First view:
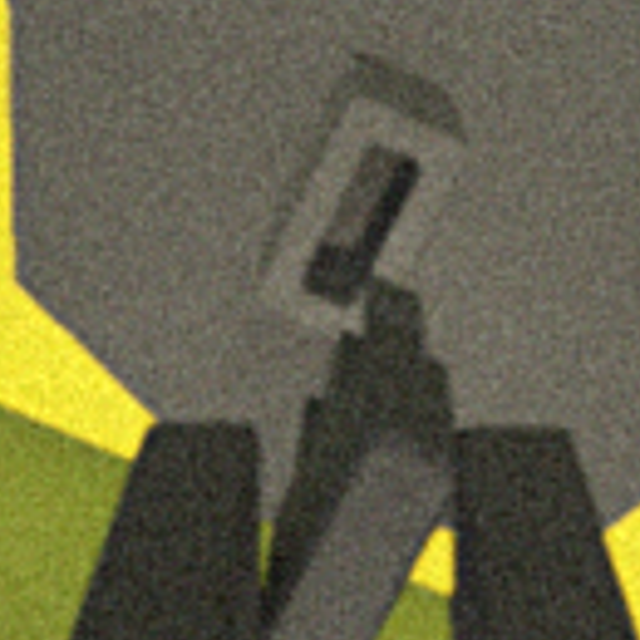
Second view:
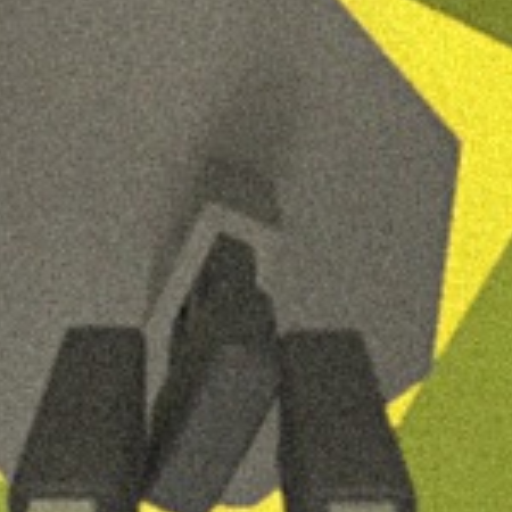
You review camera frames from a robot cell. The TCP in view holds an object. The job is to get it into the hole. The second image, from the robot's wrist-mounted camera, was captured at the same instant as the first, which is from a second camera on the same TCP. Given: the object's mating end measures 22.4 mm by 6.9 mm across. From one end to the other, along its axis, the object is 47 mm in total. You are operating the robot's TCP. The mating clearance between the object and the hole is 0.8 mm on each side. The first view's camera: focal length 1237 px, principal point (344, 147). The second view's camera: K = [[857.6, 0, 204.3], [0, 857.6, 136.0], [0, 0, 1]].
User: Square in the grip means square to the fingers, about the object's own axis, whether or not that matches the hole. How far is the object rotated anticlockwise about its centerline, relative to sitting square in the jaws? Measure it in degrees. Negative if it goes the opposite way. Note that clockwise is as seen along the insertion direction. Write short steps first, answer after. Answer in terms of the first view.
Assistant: Across its tip, its midline runs from (335, 340) to (385, 363)
Square in the fingers, that would run from (333, 351) to (388, 352)
So it's rolled about 25° clockwise
Answer: -25
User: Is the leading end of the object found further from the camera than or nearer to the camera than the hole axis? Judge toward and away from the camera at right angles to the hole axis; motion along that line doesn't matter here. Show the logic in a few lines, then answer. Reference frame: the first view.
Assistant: The first view: tip at (360, 352), hole at (360, 226)
The second view: tip at (211, 285), hole at (212, 287)
Let g be the gap along the axis, d the offset away from the first view's camera, and s the offset to the right in the first view
s ≈ 0.3 mm
In the first view it looks 15.6 mm out along the axis: 0.32 g + 0.95 d = 15.6
In the second view it looks -0.4 mm out along the axis: 0.42 g - 0.91 d - 0.01 s = -0.4
Solving: g = 20.0 mm, d = 9.7 mm
Answer: Further
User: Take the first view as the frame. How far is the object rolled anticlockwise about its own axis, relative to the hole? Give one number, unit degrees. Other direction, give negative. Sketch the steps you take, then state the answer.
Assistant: Across its tip, its midline runs from (335, 340) to (385, 363)
Matched to the hole, that would run from (335, 340) to (385, 363)
So it's rolled about 0°
Answer: 0
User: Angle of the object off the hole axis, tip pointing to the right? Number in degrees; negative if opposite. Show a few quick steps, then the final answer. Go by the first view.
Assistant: Tip at (360, 352)
30 mm back along its center line: (358, 474)
If it were straight, that would be at (359, 475)
The difference has a component of 1.3 px to the left
At about 9.87 px/mm, that's 1.3 / 9.87 = 0.1 mm
Its tail end leans asin(0.1 / 30) = 0° that way
Answer: 0
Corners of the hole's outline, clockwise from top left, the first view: (369, 138), (425, 164), (350, 311), (295, 287)
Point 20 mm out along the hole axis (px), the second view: (212, 334)
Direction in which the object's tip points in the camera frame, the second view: [0.01, -0.26, 0.97]
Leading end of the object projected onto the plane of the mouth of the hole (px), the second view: (211, 243)
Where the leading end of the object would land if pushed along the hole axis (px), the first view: (361, 292)
